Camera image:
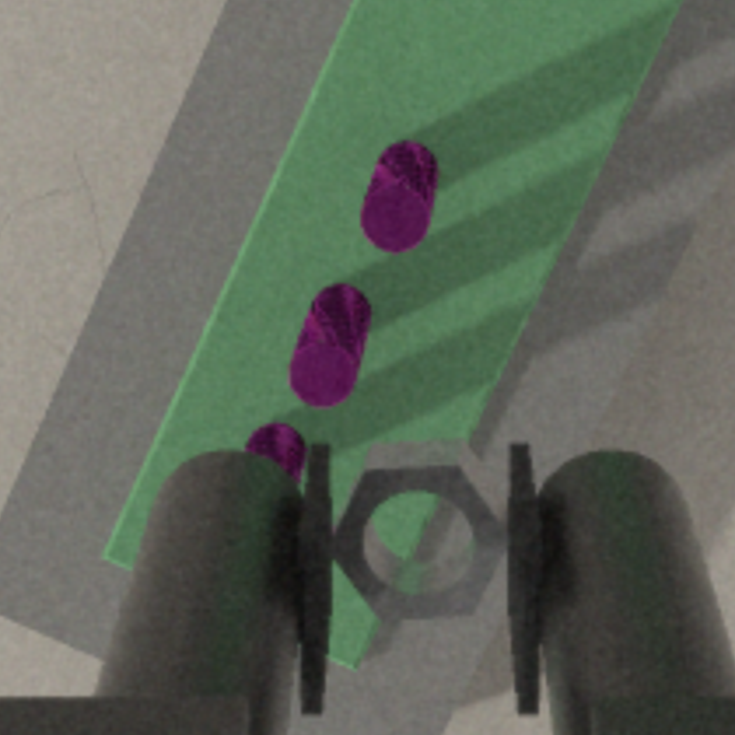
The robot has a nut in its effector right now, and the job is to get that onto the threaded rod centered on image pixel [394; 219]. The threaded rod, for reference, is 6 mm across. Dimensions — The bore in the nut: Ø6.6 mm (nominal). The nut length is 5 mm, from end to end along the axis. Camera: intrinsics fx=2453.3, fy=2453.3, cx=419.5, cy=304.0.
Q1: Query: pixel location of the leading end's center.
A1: (425, 513)
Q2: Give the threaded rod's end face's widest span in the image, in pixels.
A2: 70
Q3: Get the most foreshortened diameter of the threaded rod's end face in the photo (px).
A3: 67
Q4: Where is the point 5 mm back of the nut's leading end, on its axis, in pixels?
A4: (418, 543)
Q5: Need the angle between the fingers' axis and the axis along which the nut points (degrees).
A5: 4
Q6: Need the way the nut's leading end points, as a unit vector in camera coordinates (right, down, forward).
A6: [0.08, -0.27, 0.96]
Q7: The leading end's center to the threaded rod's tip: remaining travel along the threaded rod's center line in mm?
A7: Can't tell exactly when looking along the axis: probably 50 to 71 mm. A side view would help.
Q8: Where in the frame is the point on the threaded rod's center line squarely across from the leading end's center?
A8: (346, 406)
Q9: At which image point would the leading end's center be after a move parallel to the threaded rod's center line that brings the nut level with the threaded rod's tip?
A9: (451, 299)
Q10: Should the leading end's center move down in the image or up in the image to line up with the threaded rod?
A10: Up
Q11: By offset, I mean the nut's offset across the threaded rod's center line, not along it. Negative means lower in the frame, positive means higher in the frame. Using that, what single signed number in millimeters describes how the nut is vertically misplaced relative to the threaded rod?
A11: -6.8 mm
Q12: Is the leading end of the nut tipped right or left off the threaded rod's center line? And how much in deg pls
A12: 2 degrees right
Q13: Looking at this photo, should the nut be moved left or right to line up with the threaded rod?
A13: It should be moved left.
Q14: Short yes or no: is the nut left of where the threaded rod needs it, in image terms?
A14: No
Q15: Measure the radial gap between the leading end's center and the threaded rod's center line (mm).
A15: 8.3
